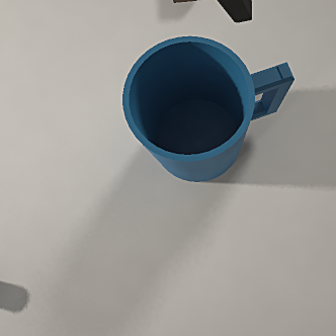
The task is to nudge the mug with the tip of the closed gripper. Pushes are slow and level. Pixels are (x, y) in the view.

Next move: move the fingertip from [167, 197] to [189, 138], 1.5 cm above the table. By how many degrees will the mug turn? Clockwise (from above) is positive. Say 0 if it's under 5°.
14
